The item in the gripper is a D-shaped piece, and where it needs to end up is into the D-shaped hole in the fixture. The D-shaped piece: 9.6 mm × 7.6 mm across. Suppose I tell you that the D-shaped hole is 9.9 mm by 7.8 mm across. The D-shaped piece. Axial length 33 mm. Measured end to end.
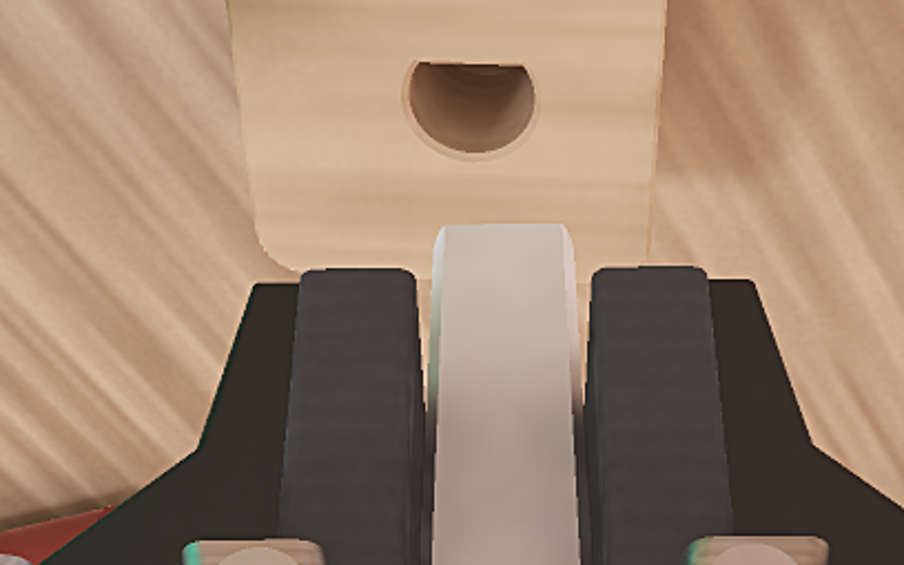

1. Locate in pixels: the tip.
(503,255)
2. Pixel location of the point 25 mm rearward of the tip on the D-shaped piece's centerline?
(505,505)
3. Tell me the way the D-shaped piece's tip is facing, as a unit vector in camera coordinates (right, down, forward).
[-0.01, -0.69, 0.72]
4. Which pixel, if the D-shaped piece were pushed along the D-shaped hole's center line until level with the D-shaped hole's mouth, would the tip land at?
(523,100)
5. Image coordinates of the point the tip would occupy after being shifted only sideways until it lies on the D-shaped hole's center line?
(444,255)
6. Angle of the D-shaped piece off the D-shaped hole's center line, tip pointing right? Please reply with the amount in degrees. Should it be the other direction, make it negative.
-4
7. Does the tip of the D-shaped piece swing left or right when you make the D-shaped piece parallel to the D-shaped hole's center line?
Right
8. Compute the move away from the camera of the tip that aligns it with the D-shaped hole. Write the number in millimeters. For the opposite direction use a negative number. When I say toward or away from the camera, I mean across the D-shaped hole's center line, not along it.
+1
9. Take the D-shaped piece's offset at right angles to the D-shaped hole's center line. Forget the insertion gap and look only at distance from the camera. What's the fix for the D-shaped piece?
Move it away from the camera.
